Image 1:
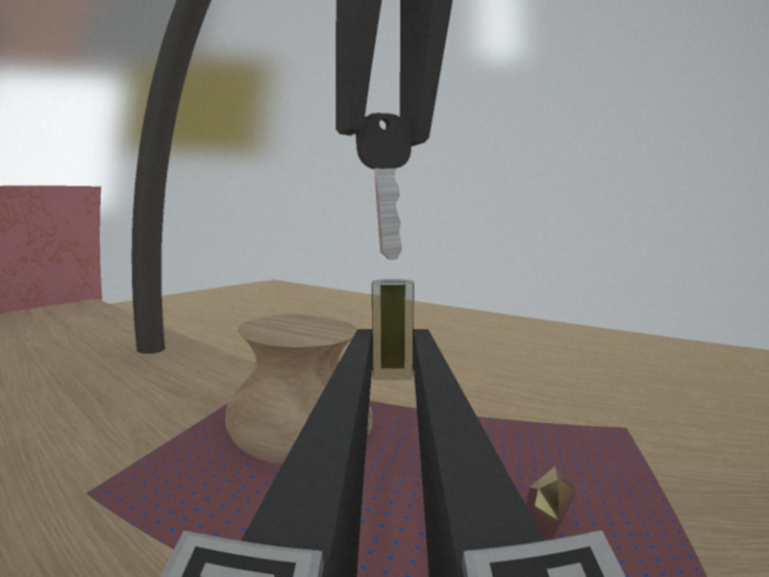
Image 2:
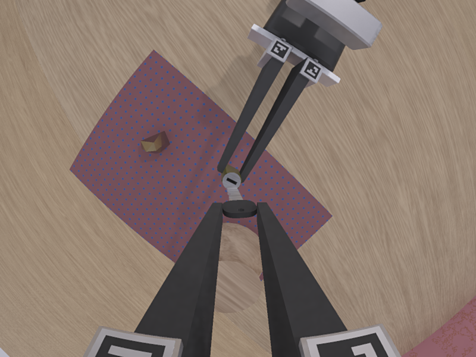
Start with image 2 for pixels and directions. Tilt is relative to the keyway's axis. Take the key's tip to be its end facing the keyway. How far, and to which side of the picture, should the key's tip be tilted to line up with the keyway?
4.8° to the right
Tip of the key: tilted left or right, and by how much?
Left by 4.8°
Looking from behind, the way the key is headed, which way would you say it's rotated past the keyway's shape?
Counterclockwise.
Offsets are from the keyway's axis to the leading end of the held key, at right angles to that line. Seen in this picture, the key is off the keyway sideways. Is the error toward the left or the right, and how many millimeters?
Toward the left, 2 mm
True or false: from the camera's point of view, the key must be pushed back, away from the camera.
False
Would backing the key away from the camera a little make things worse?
Yes
